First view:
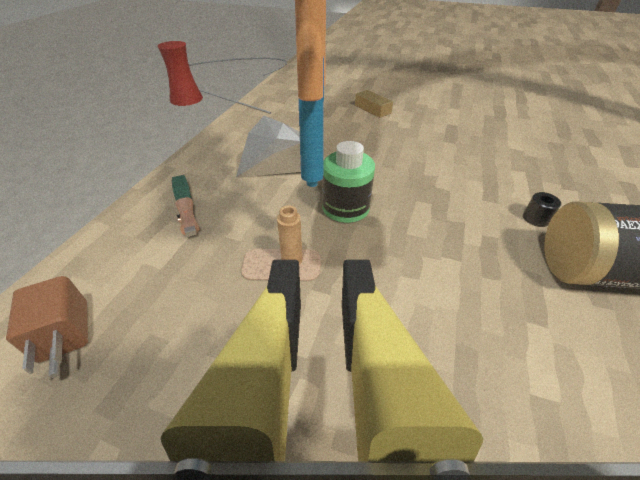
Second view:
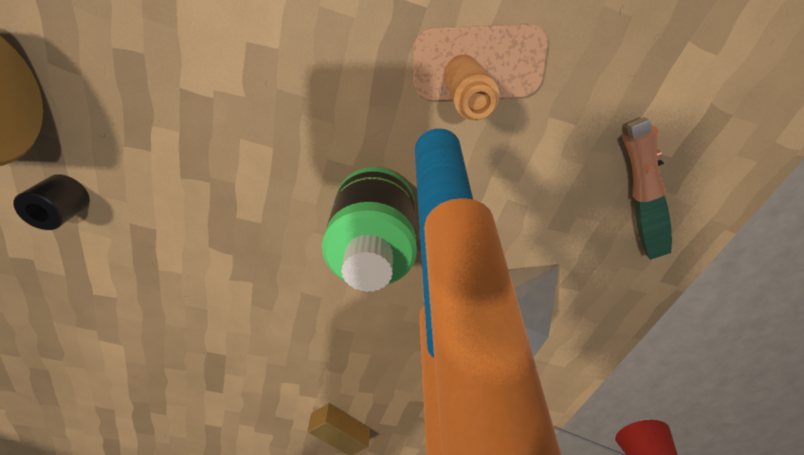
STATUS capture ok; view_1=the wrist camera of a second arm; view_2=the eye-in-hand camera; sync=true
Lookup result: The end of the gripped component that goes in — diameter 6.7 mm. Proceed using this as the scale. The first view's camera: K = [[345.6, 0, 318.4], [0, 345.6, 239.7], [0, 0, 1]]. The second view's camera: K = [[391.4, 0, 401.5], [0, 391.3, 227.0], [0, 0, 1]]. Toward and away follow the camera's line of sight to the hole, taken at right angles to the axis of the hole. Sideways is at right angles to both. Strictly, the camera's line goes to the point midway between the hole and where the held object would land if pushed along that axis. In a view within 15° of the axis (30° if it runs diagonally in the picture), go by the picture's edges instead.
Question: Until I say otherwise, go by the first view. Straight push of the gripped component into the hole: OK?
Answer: Not yet. Tilt the gripped component's rear end 9° closer to the camera, pivoting on its tip. Shift the gripped component 15.6 mm left and 5.3 mm closer to the camera. Then push it straight in.
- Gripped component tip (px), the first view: [312, 184]
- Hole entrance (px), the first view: [288, 210]
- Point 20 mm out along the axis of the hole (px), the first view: [285, 184]
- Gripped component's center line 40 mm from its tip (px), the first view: [311, 117]
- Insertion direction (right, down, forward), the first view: [0.00, 0.71, 0.70]
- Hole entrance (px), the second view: [479, 103]
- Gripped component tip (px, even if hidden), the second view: [436, 140]
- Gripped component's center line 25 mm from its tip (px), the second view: [443, 189]
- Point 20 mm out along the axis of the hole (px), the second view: [491, 122]
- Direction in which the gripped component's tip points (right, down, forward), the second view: [-0.01, -0.66, 0.75]
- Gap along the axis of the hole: 15.3 mm
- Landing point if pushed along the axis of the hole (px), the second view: [432, 124]
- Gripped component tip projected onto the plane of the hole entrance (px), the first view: [312, 204]
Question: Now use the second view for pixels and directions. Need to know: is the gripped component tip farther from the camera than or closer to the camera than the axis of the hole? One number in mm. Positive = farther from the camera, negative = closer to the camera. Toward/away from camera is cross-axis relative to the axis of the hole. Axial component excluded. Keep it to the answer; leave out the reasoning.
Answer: 0.2
